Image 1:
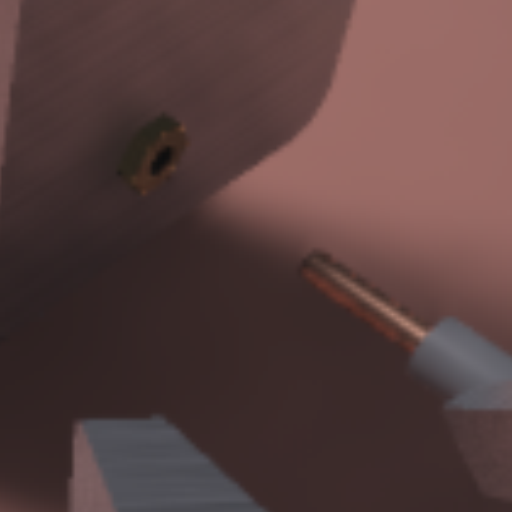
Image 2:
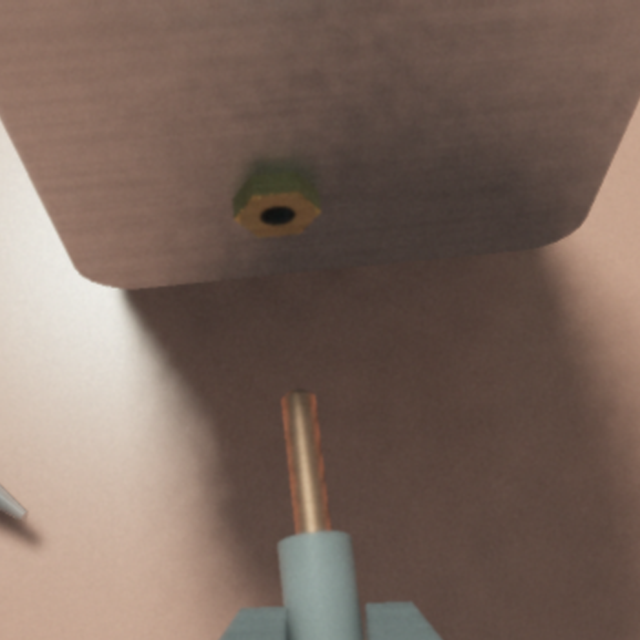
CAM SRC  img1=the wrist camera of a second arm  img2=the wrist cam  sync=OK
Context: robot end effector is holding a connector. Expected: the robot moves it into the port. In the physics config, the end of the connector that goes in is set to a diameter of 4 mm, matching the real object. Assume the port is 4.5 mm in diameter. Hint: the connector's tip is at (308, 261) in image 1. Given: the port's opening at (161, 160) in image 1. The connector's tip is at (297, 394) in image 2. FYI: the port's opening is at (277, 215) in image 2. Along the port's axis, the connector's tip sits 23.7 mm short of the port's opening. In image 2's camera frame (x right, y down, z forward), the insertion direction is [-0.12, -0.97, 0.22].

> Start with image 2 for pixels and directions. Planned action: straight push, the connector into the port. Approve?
Yes. It's lined up and straight, so slide it straight in.
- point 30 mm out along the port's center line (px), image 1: (349, 291)
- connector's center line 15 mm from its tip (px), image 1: (409, 331)
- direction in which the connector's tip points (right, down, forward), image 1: [-0.65, -0.57, 0.50]
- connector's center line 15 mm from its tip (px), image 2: (311, 516)
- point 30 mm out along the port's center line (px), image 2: (303, 445)
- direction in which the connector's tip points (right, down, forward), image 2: [-0.12, -0.97, 0.22]
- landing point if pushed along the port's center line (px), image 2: (277, 215)
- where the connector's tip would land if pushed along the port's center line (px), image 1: (161, 160)
